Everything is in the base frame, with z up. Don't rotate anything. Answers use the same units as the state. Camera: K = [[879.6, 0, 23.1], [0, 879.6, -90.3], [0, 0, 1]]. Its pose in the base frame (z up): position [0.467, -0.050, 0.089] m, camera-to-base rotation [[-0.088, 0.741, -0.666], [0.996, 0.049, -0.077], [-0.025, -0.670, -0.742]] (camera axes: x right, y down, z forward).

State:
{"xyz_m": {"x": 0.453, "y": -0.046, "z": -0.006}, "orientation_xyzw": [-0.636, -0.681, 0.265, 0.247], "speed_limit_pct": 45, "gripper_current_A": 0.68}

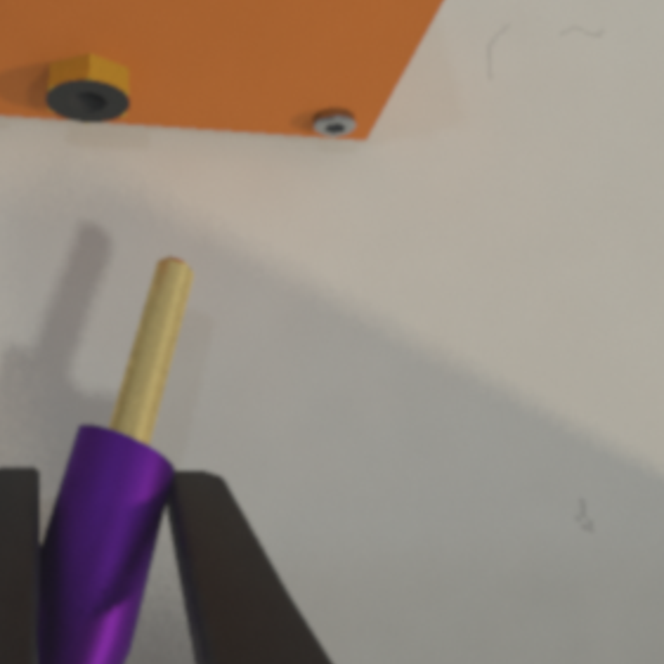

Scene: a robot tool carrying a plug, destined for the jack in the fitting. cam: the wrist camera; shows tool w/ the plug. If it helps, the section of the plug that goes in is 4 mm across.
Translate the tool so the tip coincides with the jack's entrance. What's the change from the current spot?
{"x": -0.020, "y": -0.010, "z": -0.004}
